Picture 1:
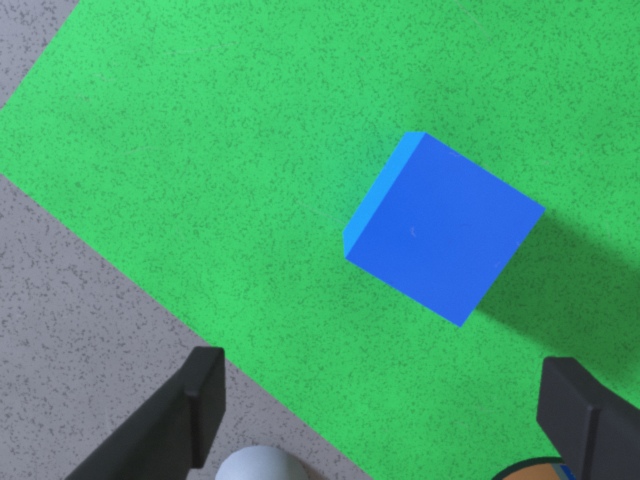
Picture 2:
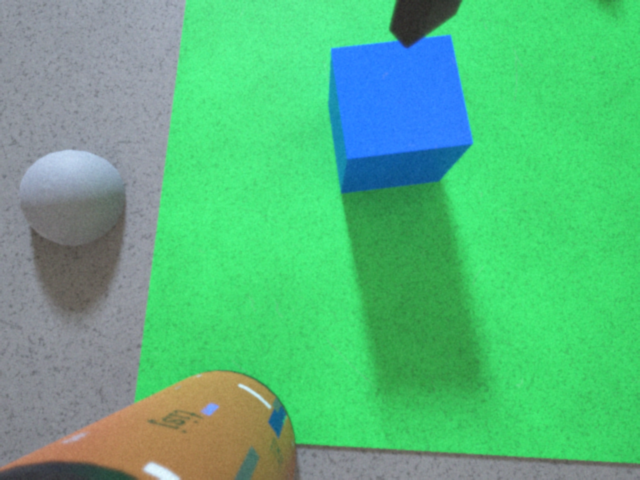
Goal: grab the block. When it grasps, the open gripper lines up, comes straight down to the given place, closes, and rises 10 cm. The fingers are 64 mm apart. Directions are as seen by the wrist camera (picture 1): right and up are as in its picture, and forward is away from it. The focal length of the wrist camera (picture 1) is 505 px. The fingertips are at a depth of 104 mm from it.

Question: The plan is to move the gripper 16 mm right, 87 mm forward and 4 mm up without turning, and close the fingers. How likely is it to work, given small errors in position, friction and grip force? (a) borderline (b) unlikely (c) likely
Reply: b

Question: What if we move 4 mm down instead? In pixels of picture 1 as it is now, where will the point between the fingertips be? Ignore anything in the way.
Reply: [380, 403]

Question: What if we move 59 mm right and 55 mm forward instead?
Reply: [548, 334]

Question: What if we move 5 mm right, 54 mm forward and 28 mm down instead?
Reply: [376, 424]

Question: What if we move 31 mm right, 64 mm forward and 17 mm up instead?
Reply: [452, 277]

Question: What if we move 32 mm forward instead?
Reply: [365, 350]

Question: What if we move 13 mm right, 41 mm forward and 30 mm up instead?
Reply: [409, 239]

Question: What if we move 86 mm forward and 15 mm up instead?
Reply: [353, 280]
